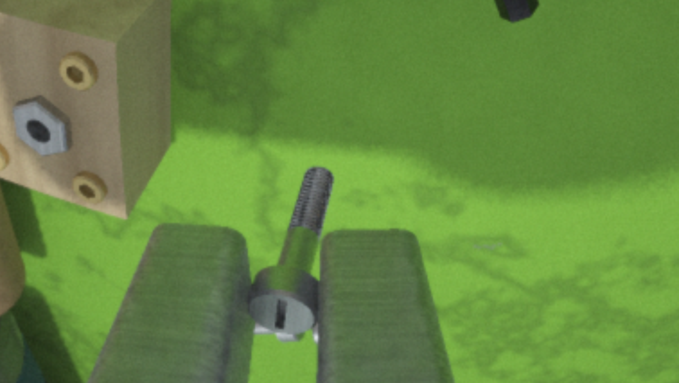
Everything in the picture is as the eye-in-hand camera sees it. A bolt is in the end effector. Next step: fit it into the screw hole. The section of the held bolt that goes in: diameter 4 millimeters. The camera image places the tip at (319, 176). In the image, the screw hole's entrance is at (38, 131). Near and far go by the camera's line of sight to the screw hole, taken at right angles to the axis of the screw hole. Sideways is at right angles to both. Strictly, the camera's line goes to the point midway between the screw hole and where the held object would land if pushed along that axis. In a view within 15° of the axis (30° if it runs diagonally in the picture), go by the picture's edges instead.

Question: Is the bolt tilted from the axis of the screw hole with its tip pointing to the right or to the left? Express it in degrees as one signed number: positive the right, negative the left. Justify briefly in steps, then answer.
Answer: Tip at (319, 176)
20 mm back along its center line: (287, 292)
If it were straight, that would be at (287, 292)
The difference has a component of 0.0 px to the right
At about 9.24 px/mm, that's 0.0 / 9.24 = 0.0 mm
Its back end leans asin(0.0 / 20) = 0° that way
So: 0
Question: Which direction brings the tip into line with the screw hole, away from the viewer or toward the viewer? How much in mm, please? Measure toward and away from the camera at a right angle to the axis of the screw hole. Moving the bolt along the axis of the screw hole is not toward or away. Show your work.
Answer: Tip at (319, 176), screw hole at (38, 131)
Gap along the axis ≈ 0.1 mm
Pushed straight in, it lands at (319, 176)
Its miss has a component of 104.1 px toward the viewer
Scale that way ≈ 5.1 px/mm
Offset = 104.1 / 5.1 = 20.4 mm
So: 20.4 mm away
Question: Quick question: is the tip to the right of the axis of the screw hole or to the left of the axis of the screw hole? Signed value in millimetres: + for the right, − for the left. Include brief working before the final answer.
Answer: Tip at (319, 176), screw hole at (38, 131)
Gap along the axis ≈ 0.1 mm
Pushed straight in, it lands at (319, 176)
Its miss has a component of 268.2 px to the right
Scale that way ≈ 7.48 px/mm
Offset = 268.2 / 7.48 = 35.9 mm
So: 35.9
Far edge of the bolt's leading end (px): (312, 186)
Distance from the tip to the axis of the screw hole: 41.3 mm
